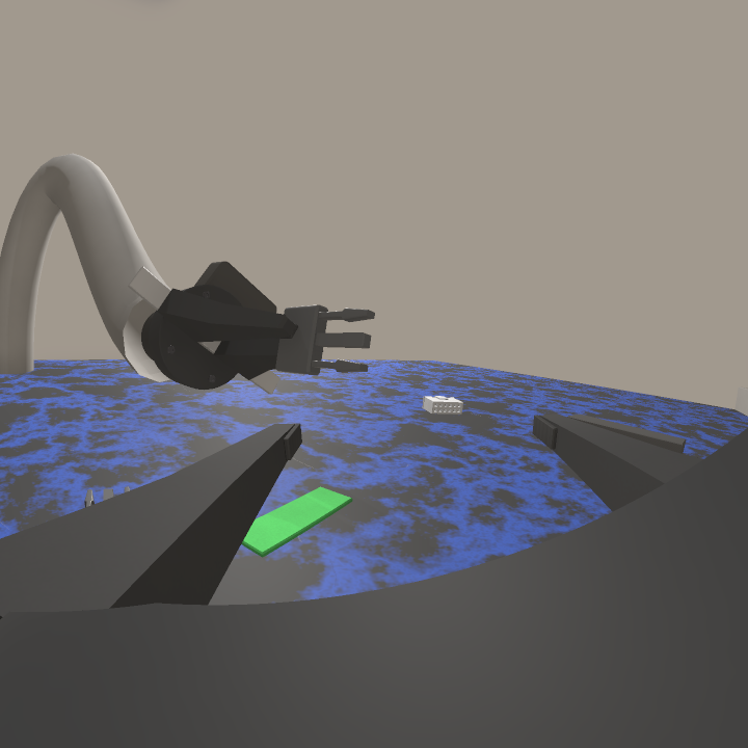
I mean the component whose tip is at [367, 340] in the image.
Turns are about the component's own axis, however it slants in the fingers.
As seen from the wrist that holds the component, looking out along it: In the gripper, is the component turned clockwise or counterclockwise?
Clockwise
